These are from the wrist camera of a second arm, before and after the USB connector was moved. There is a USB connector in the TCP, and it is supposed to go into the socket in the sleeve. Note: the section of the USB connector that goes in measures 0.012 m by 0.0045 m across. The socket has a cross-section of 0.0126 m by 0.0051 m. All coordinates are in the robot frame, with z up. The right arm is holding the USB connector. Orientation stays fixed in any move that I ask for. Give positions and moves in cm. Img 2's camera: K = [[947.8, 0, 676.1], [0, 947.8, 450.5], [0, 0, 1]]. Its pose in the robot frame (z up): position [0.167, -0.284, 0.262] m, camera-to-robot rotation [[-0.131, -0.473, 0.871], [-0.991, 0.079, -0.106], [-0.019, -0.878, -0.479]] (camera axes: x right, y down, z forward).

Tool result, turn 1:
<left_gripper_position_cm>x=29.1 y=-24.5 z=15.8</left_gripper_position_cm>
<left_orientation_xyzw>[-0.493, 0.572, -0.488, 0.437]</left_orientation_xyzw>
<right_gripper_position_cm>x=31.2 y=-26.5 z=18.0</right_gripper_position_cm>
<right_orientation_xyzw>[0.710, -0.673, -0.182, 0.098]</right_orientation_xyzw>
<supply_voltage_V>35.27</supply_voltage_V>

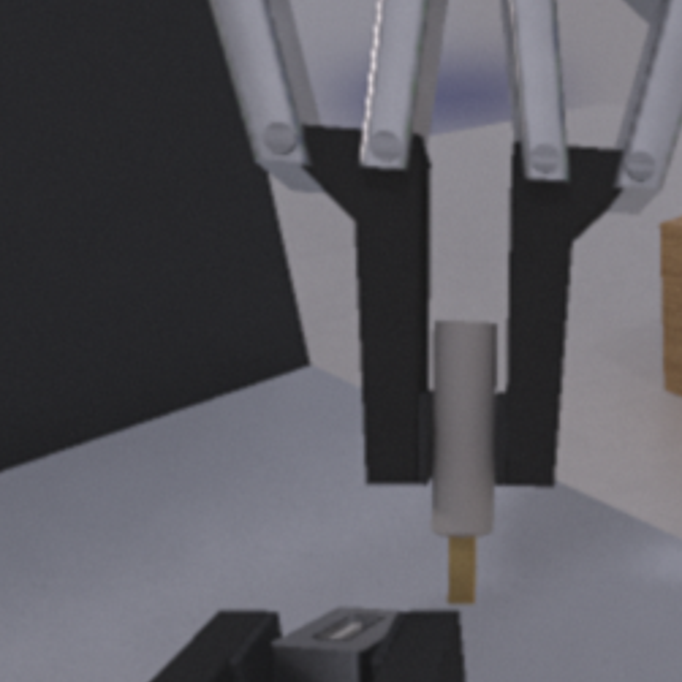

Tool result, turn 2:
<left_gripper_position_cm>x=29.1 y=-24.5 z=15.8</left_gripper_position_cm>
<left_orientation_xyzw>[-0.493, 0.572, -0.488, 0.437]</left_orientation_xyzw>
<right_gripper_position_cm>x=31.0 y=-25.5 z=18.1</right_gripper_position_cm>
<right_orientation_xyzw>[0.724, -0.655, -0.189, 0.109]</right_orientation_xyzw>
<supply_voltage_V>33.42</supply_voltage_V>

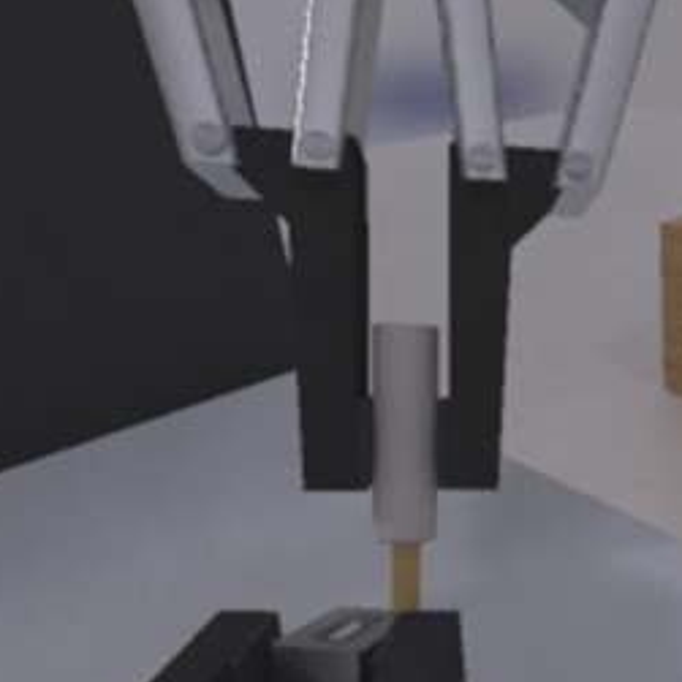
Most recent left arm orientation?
[-0.493, 0.572, -0.488, 0.437]
